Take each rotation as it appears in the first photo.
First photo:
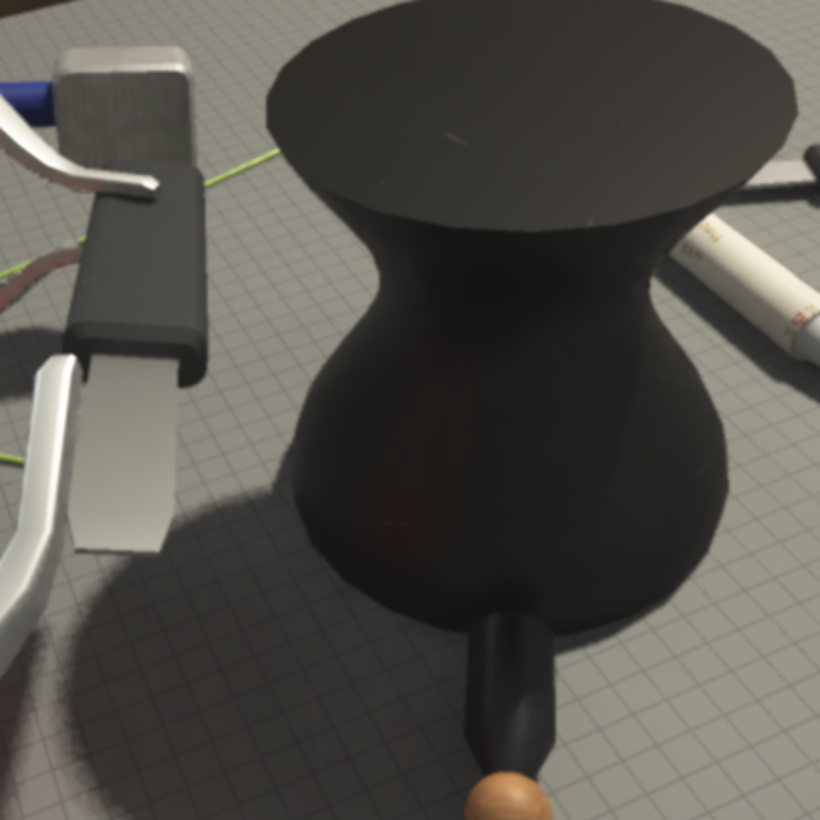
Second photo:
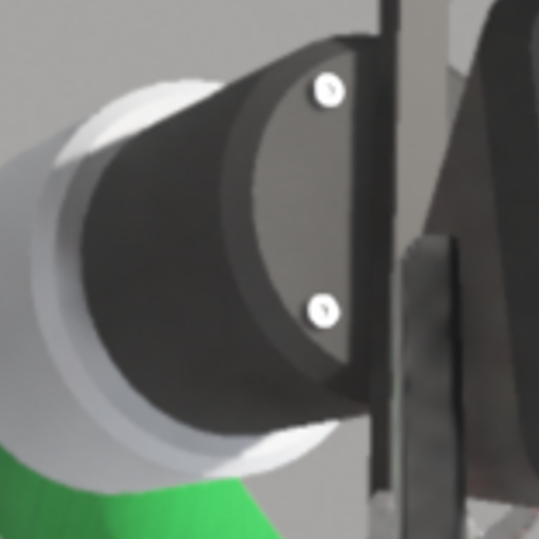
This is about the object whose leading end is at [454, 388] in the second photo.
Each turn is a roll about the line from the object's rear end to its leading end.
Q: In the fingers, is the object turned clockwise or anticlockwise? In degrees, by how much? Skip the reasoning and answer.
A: 6 degrees clockwise
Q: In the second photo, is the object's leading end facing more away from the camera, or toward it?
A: away
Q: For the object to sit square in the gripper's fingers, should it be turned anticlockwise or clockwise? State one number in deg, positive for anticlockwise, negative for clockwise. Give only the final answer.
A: +6
